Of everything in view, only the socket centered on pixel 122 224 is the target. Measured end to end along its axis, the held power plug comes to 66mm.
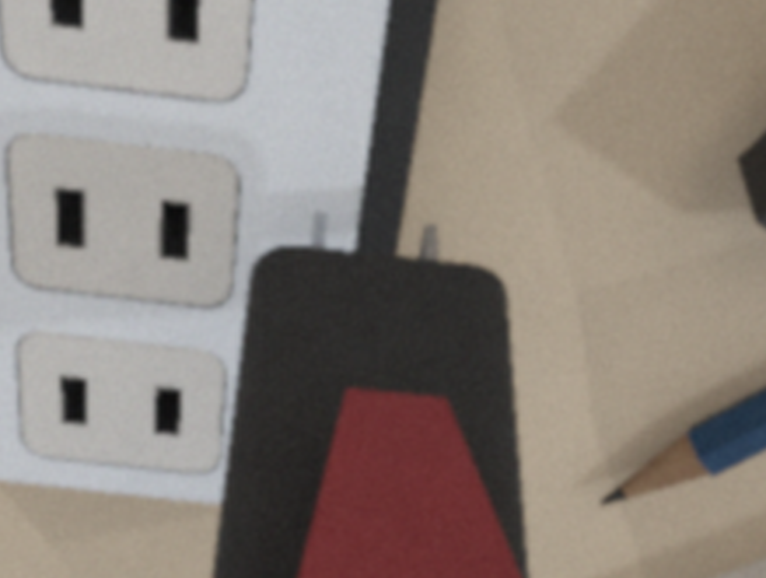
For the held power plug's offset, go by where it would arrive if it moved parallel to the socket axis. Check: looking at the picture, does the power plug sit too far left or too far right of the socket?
Too far right

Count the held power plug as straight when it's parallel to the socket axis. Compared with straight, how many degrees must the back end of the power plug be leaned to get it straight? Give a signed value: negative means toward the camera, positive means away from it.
-2°

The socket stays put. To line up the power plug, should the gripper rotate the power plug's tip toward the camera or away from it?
Rotate the tip 2° away from the camera.

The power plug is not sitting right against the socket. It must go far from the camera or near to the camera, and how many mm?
Far from the camera, by 9 mm.

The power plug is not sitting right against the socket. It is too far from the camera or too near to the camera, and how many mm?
Too near to the camera, by 9 mm.

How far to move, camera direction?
9 mm away from the camera.
